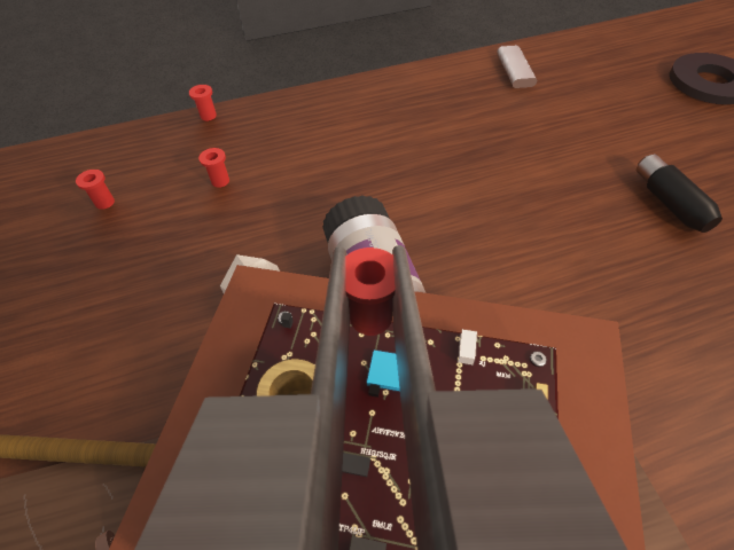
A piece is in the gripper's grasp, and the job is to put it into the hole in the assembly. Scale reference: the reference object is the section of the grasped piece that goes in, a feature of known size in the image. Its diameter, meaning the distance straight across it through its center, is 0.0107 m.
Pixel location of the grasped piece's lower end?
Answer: (371, 317)
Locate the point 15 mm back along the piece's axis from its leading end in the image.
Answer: (370, 282)
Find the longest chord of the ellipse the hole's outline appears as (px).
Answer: 47 px
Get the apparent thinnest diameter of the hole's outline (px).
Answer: 41 px
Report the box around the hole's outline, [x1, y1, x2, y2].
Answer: [269, 370, 314, 412]
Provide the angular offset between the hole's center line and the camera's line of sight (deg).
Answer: 25°
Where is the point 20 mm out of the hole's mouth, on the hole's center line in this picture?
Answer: (278, 351)
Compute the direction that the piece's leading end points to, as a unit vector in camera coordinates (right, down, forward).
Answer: [0.02, 0.60, 0.80]
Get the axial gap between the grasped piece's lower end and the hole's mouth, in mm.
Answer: 6.2 mm
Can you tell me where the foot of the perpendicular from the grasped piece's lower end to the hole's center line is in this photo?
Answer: (288, 379)
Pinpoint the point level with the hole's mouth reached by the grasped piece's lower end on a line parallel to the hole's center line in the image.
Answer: (371, 329)
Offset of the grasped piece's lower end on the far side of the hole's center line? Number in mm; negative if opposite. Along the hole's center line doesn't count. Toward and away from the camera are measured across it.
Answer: 13.0
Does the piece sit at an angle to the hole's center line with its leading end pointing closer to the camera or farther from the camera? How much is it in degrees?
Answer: 0°
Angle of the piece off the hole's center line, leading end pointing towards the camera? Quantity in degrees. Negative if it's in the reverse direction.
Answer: 0
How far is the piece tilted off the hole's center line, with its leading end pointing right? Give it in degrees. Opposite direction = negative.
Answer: 0
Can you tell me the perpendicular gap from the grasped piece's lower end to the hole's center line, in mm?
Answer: 25.8 mm
